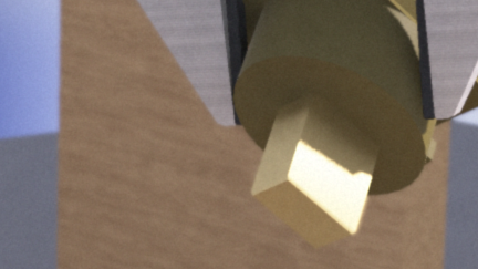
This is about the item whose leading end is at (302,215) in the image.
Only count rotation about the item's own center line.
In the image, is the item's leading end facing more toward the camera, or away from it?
Toward
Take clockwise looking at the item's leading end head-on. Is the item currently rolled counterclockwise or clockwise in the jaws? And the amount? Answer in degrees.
28° counterclockwise
